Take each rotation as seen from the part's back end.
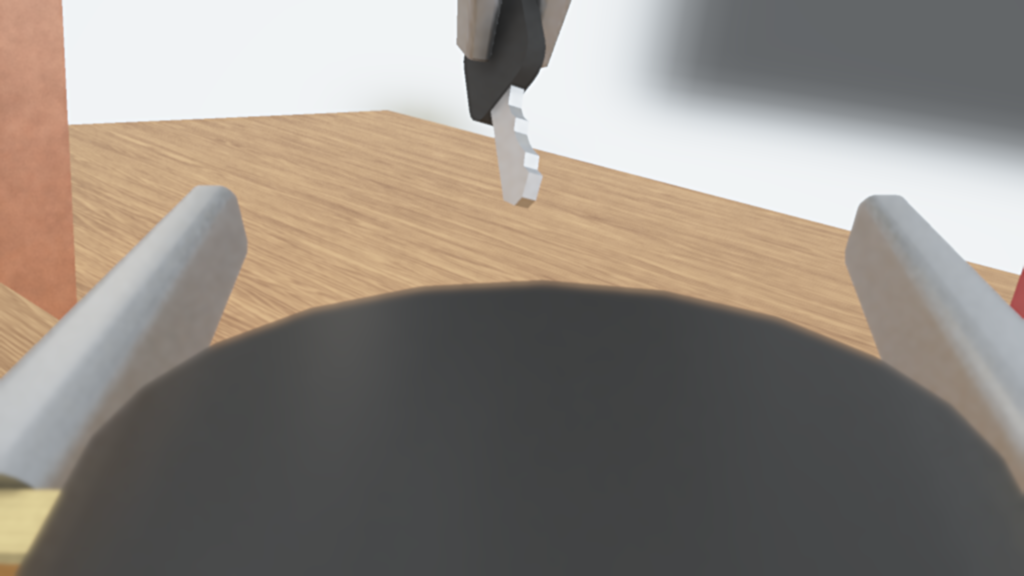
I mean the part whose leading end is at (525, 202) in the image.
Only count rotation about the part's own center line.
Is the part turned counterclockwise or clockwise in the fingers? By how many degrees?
14° counterclockwise
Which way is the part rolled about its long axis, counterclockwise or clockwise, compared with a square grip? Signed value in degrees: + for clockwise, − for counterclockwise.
-14
